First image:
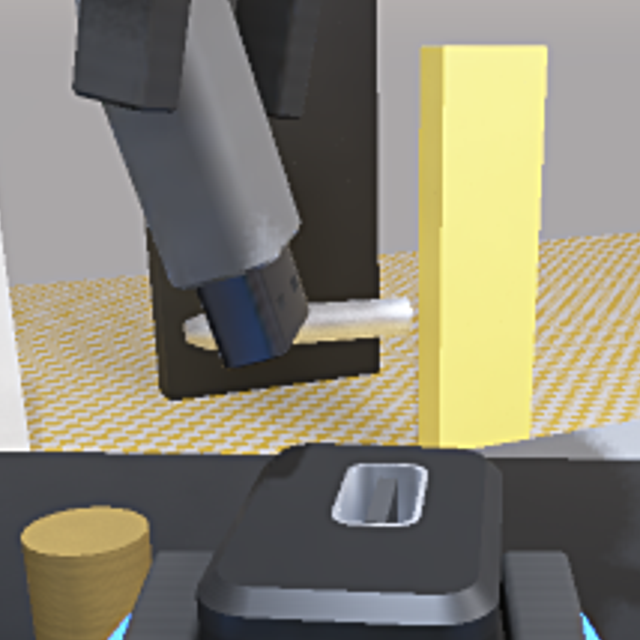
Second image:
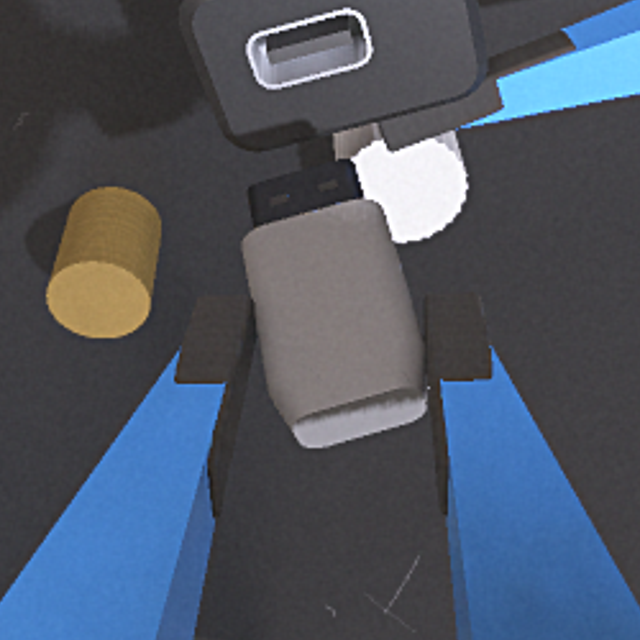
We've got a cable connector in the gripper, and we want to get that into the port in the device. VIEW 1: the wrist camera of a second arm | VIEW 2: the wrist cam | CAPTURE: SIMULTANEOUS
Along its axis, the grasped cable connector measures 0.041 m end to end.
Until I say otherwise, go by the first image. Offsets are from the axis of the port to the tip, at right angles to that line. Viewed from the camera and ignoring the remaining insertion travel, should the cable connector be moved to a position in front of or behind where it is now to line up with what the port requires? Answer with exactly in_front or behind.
in_front
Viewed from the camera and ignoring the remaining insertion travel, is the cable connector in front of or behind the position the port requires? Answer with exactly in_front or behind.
behind
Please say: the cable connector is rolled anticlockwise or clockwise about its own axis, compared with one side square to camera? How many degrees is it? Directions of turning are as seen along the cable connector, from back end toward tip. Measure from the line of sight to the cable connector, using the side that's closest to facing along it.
clockwise, 18°
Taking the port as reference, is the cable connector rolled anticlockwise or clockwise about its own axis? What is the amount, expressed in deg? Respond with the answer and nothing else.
clockwise, 1°
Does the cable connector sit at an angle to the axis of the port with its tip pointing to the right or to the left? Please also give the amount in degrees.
right, 16°
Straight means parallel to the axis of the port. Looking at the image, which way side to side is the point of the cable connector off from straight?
Right
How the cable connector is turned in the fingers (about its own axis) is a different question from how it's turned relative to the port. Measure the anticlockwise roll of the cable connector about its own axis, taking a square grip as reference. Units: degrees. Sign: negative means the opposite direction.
+9
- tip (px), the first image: [269, 339]
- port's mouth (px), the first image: [381, 492]
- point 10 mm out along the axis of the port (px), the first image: [381, 411]
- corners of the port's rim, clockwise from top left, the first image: [355, 464], [424, 467], [412, 525], [334, 521]
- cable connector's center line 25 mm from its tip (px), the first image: [193, 123]
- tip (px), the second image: [303, 186]
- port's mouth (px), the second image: [309, 49]
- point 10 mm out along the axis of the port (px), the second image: [312, 78]
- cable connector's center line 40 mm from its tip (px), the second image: [358, 411]
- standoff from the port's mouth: 16.5 mm
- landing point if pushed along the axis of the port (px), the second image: [299, 133]
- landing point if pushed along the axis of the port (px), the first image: [275, 471]
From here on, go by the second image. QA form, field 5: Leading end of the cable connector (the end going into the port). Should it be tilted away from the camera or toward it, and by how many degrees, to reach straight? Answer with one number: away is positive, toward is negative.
15°
